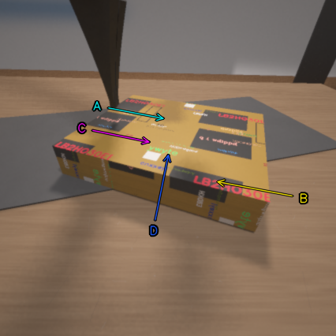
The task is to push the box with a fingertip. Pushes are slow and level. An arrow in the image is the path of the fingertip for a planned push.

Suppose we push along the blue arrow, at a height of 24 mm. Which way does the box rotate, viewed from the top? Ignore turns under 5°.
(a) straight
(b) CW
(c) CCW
a

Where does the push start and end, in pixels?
From [155, 220] to [168, 155]
